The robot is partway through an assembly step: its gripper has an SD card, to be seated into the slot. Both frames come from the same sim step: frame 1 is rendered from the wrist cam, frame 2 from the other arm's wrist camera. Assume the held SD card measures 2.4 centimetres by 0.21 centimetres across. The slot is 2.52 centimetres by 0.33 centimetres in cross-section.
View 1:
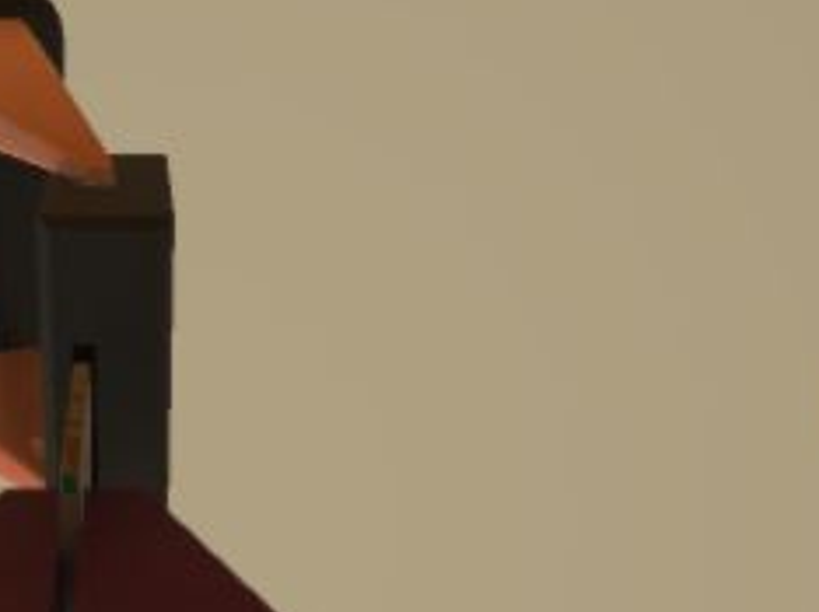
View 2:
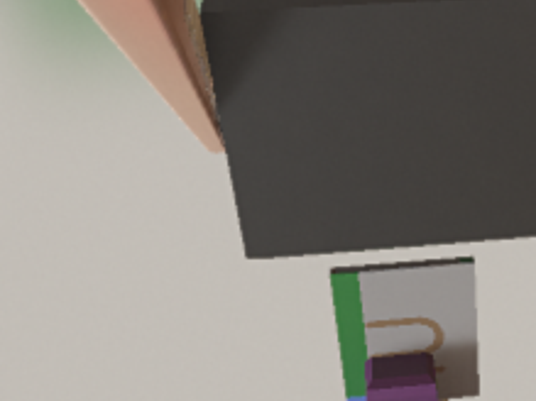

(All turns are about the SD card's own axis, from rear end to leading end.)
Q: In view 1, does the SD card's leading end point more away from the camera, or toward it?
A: Away

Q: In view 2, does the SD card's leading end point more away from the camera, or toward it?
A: Toward
